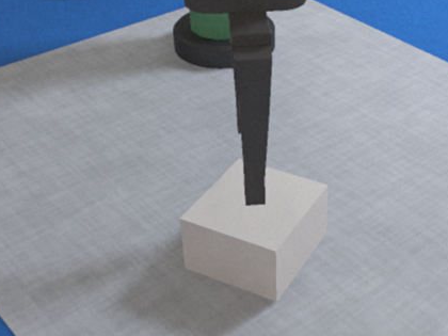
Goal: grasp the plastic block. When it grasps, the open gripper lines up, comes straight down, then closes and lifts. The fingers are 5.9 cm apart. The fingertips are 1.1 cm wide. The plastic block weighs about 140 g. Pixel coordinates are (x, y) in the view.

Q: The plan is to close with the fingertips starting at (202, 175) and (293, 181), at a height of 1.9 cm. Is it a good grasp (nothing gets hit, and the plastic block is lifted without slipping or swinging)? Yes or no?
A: No
